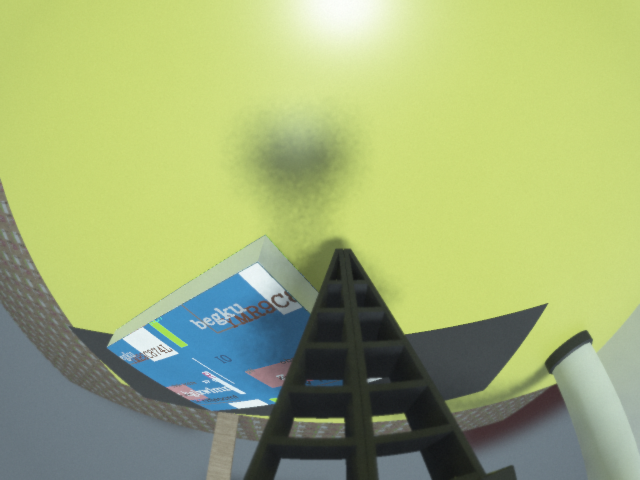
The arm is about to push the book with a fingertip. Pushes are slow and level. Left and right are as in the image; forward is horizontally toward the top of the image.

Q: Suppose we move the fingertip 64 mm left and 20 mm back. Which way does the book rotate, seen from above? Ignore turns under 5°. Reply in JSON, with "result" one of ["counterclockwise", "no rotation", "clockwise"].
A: {"result": "counterclockwise"}

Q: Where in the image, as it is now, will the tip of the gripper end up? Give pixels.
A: [223, 288]

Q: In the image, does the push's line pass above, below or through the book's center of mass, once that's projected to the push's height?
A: Above it

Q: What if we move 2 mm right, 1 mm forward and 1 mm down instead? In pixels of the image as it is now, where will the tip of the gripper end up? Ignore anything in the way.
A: [347, 258]
